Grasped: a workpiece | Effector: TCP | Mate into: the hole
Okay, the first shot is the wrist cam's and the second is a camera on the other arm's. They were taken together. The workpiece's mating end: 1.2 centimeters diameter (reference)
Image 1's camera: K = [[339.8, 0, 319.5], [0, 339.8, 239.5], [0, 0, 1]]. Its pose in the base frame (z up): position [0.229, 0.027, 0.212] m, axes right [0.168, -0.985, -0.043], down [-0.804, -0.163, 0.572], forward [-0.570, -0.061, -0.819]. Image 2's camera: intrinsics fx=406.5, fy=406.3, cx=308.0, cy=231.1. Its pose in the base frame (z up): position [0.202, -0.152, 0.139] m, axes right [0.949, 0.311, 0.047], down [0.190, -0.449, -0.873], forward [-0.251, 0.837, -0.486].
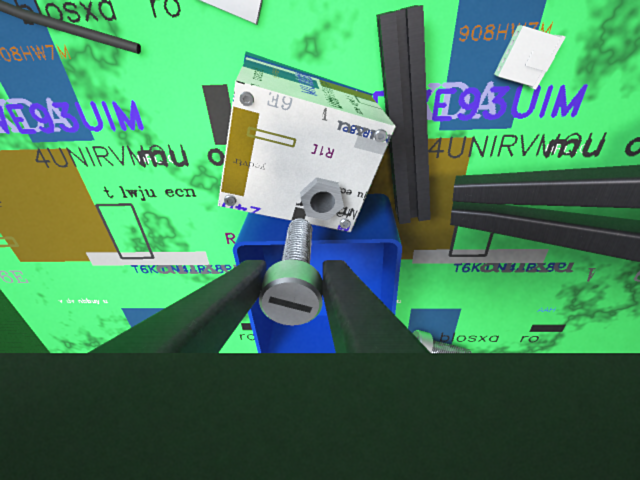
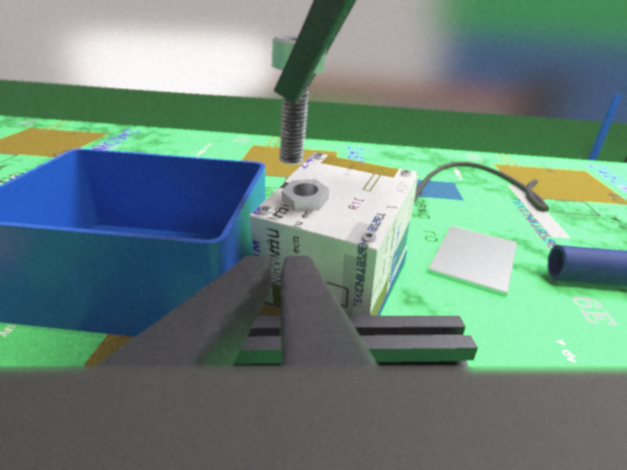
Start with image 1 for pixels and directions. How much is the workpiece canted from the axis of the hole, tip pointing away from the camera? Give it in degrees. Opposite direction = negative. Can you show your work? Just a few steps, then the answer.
Tip at (300, 228)
50 mm back along its center line: (291, 297)
If it were straight, that would be at (306, 305)
The difference has a component of 9.5 px toward the camera
At about 1.87 px/mm, that's 9.5 / 1.87 = 5.1 mm
Its rear end leans asin(5.1 / 50) = 6° that way, so its tip points away from the camera
=> 6
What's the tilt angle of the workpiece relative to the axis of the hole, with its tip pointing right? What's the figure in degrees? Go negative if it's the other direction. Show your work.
Tip at (300, 228)
50 mm back along its center line: (291, 297)
If it were straight, that would be at (306, 305)
The difference has a component of 13.4 px left
At about 2.71 px/mm, that's 13.4 / 2.71 = 4.9 mm
Its rear end leans asin(4.9 / 50) = 6° that way, so its tip points right
=> 6
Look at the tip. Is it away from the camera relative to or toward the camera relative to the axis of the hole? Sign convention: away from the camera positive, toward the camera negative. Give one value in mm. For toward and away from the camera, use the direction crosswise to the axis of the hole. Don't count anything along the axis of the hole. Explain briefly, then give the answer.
Image 1: tip at (300, 228), hole at (322, 202)
Image 2: tip at (290, 160), hole at (305, 189)
Let g be the gap along the axis, d the offset away from image 1's camera, and s the offset to the right in image 1
s ≈ -12.6 mm
In image 1 it looks 10.4 mm out along the axis: 0.52 g + 0.85 d + 0.06 s = 10.4
In image 2 it looks 14.4 mm out along the axis: 0.86 g + 0.04 d - 0.51 s = 14.4
Solving: g = 8.9 mm, d = 7.7 mm
=> 7.7
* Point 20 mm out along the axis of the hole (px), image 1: (327, 225)
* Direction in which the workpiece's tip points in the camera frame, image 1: [0.02, -0.53, 0.85]
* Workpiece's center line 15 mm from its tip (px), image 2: (293, 130)
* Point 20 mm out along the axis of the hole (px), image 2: (304, 150)
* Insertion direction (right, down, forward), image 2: [0.01, 0.80, 0.59]
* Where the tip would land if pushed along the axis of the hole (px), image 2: (291, 176)
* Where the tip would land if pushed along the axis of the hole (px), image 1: (299, 218)
